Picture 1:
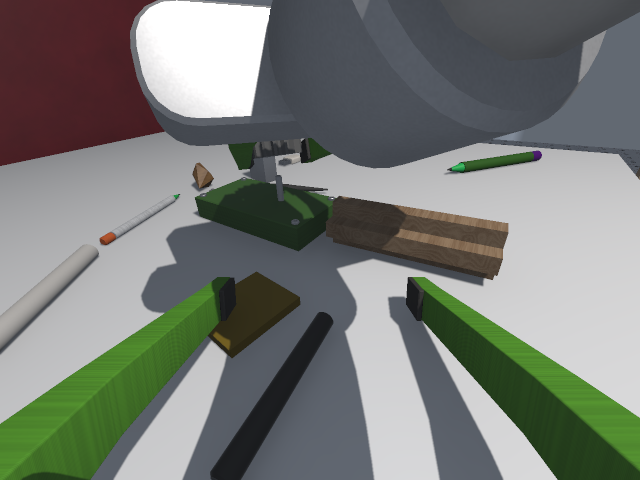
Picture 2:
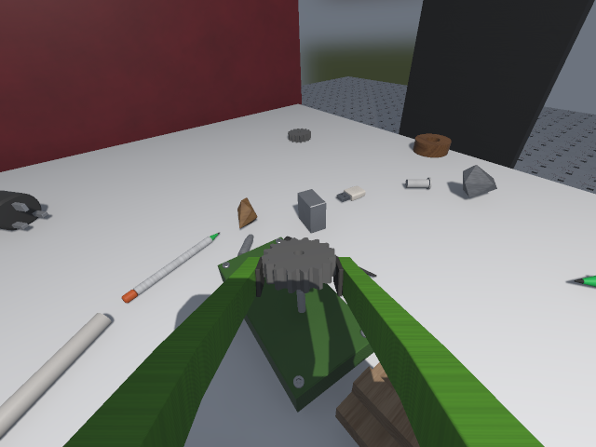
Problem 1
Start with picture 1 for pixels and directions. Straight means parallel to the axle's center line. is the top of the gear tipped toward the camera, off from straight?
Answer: no
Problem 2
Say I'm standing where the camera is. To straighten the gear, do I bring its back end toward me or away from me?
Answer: Toward
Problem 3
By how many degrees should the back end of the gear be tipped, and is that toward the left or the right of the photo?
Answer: 3°, toward the right.
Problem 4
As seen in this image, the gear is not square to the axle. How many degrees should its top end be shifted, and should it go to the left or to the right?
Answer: 3 degrees, to the right
